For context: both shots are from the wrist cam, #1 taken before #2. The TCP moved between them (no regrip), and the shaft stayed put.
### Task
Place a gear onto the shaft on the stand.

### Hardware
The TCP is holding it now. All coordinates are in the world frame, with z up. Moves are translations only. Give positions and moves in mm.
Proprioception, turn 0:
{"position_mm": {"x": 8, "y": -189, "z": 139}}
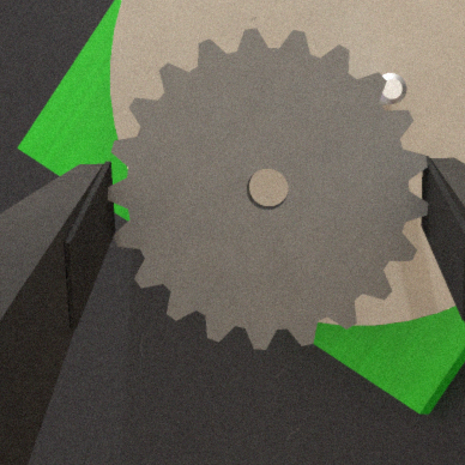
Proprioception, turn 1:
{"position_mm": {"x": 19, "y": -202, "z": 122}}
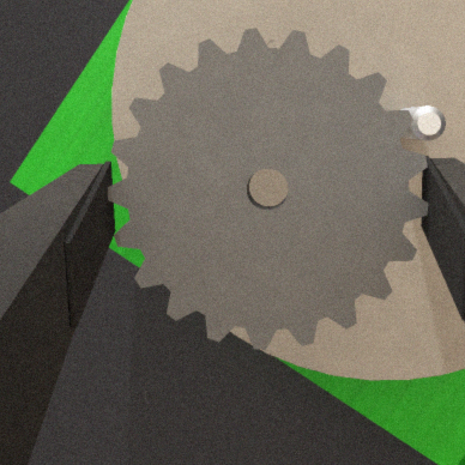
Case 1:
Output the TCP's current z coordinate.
122

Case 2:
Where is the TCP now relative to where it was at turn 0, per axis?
{"x": 11, "y": -13, "z": -17}
